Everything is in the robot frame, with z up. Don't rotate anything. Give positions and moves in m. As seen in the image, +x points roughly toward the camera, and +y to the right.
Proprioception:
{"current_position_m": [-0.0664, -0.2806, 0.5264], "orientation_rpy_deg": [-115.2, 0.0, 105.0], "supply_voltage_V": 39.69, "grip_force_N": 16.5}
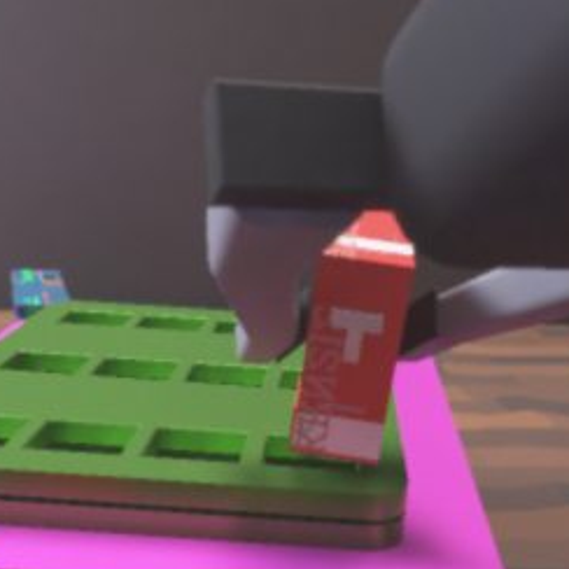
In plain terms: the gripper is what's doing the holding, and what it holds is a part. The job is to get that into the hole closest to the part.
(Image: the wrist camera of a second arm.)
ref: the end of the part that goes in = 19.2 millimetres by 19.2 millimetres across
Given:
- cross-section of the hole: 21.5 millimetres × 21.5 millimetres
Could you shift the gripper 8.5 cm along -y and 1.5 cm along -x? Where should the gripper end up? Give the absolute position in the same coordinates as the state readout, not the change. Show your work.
Now at [-0.0664, -0.2806, 0.5264]
Move by [-0.0150, -0.0850, 0.0000]
x: -0.0664 - 0.0150 = -0.0814
y: -0.2806 - 0.0850 = -0.3656
z: 0.5264 + 0.0000 = 0.5264
Answer: [-0.0814, -0.3656, 0.5264]

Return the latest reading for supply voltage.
39.69 V
